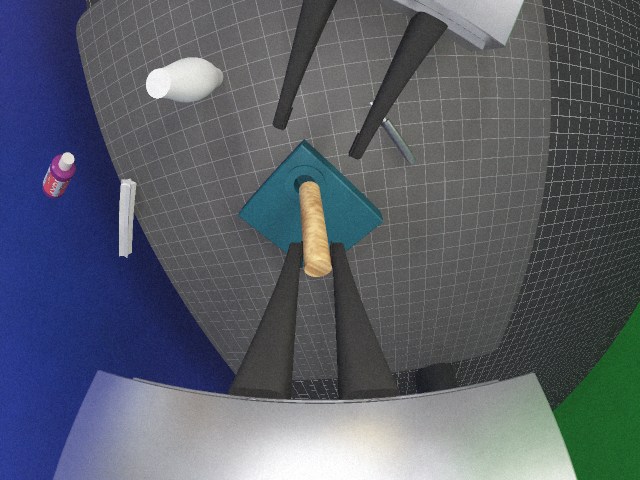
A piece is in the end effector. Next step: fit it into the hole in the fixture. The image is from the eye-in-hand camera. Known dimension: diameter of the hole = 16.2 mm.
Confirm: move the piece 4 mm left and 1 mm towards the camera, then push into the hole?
No. Swing the piece's back end 11° left and 11° towards the camera, pivoting on its leading end. Then make that move, and push it straight in.
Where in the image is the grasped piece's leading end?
(309, 189)
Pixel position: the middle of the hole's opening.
(304, 185)
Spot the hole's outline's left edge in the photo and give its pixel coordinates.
(293, 182)
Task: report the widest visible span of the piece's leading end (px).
21 px
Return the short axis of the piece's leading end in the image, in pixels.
17 px
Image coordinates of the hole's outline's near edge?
(307, 175)
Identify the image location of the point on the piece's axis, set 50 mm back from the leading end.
(315, 241)
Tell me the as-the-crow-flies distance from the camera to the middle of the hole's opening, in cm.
20.2 cm
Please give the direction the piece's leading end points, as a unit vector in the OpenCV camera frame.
[-0.09, -0.72, 0.69]
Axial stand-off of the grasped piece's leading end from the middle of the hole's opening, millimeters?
4 mm
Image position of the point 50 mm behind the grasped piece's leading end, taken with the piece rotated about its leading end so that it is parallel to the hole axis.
(301, 224)
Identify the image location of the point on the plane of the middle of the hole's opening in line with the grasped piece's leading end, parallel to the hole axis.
(309, 188)
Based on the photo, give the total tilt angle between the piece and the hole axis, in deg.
16°
